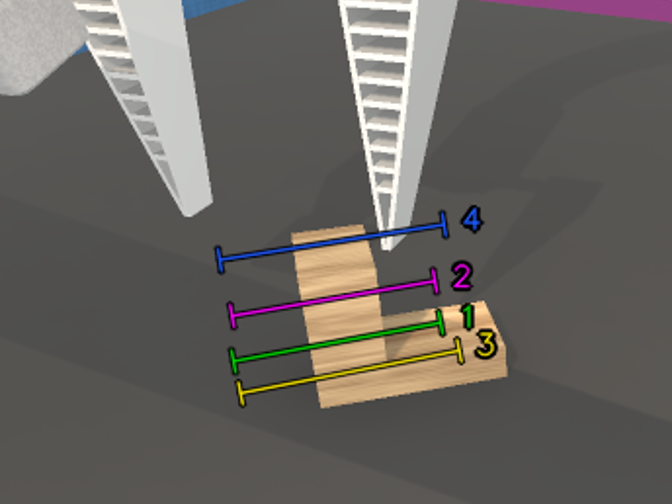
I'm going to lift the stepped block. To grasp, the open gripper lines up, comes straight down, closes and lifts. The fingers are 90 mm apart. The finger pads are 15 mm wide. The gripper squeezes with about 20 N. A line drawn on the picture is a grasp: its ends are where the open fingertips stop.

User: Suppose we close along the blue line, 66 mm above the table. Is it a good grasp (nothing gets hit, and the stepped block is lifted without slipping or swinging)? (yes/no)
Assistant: no
